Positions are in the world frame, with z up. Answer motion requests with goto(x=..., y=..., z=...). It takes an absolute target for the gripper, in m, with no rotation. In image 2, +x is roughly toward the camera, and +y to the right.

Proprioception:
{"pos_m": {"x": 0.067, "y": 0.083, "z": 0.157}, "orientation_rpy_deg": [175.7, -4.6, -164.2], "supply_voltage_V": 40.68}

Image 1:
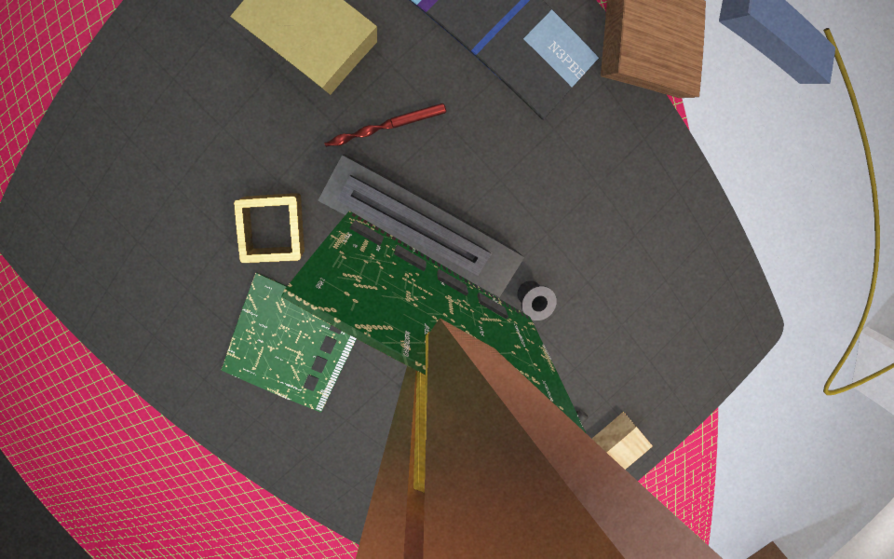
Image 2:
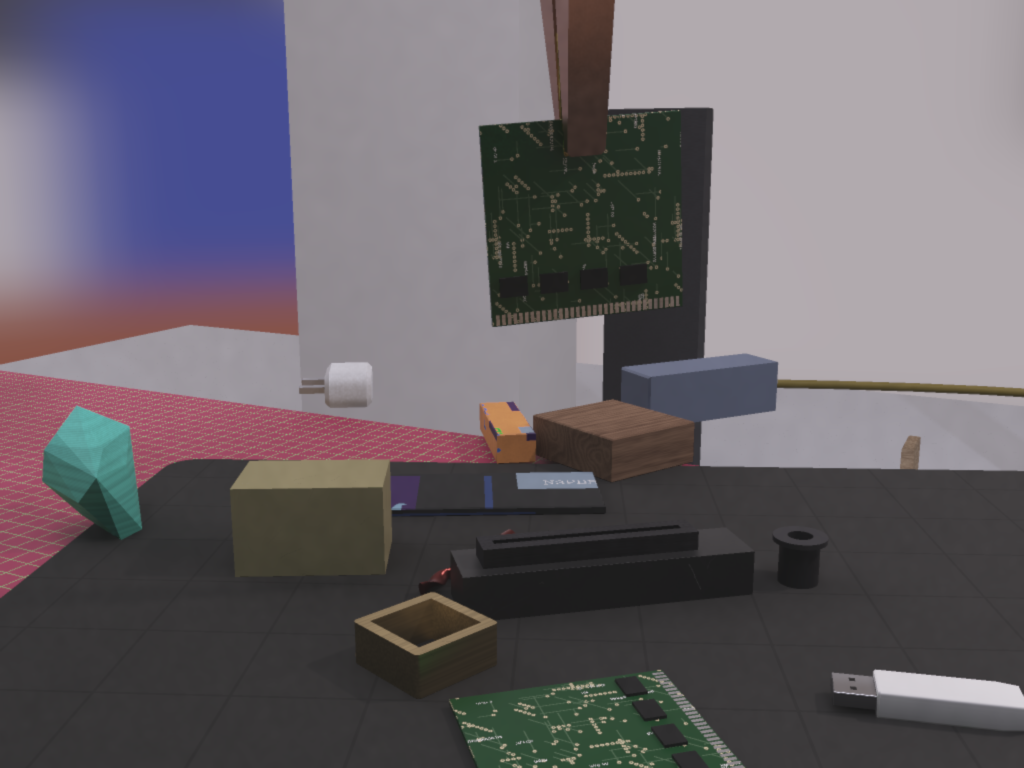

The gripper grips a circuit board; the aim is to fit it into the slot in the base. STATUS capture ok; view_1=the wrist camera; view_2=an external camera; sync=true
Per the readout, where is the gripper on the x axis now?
0.067 m
